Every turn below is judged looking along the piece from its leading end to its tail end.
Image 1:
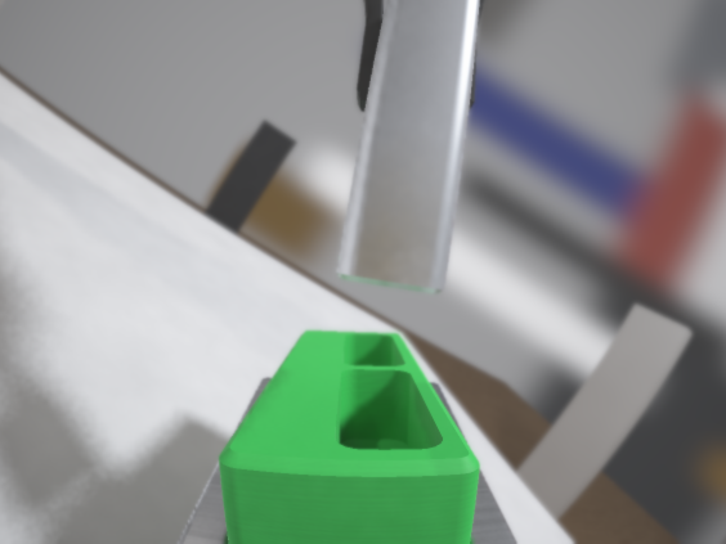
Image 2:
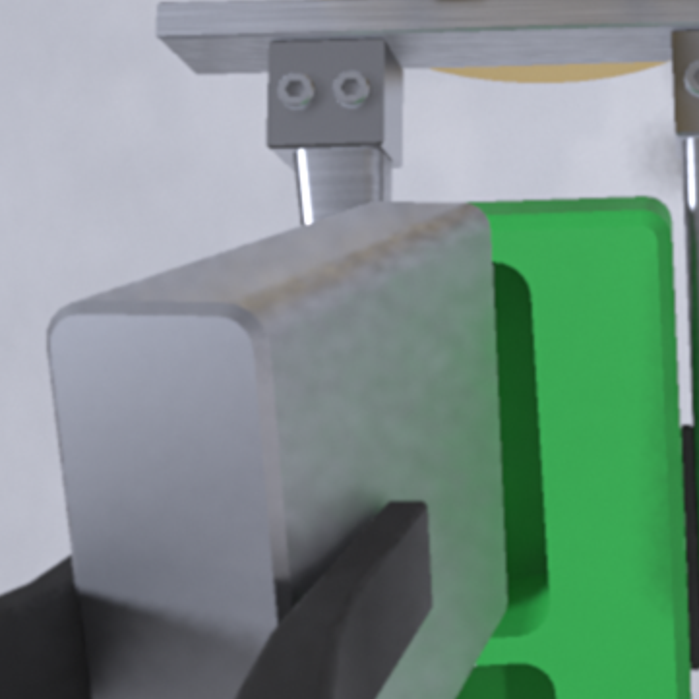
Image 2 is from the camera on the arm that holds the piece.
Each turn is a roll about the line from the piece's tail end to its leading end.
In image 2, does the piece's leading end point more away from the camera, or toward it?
away
